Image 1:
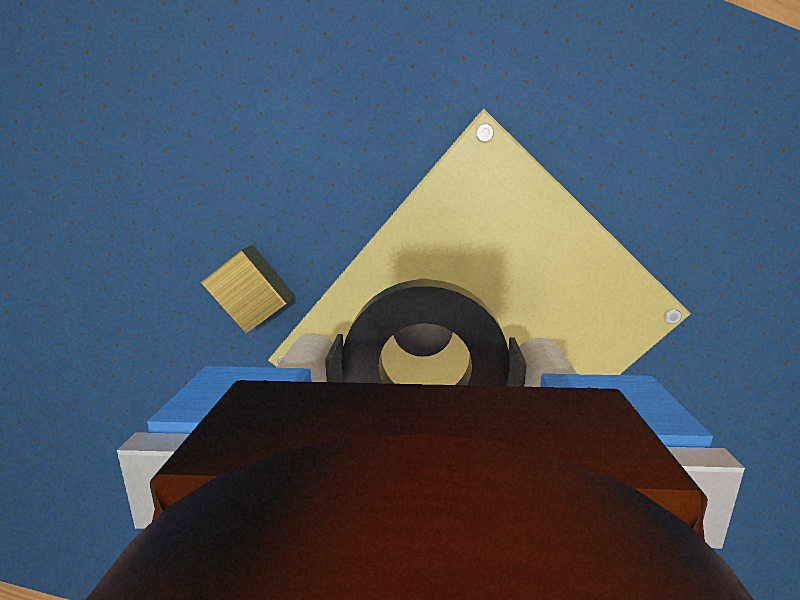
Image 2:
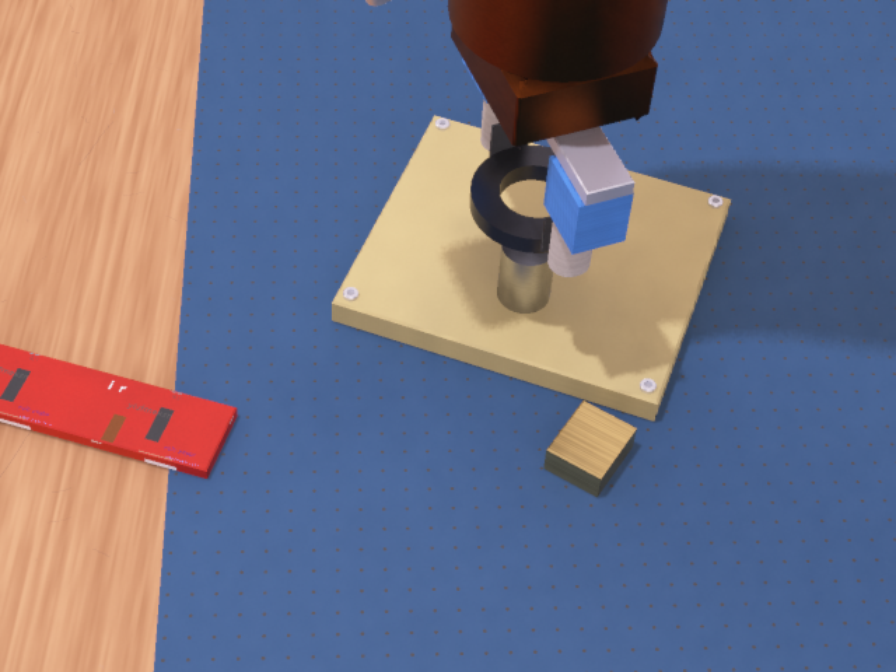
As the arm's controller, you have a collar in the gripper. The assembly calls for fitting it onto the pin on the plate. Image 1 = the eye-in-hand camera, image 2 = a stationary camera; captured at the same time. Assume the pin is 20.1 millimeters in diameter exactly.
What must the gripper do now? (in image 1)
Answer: It's lined up and straight, so push it straight on.
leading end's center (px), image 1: [425, 355]
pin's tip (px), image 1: [422, 328]
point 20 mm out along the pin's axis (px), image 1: [421, 354]
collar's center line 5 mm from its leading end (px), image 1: [425, 363]
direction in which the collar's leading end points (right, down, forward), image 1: [0.04, -0.31, 0.95]
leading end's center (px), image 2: [534, 205]
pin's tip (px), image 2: [529, 245]
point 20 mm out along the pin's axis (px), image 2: [533, 207]
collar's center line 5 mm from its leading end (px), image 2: [535, 195]
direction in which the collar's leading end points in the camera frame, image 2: [-0.04, 0.63, 0.78]
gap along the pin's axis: 19.6 mm
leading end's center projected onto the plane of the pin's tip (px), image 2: [529, 242]
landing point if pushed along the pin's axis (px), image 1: [425, 330]
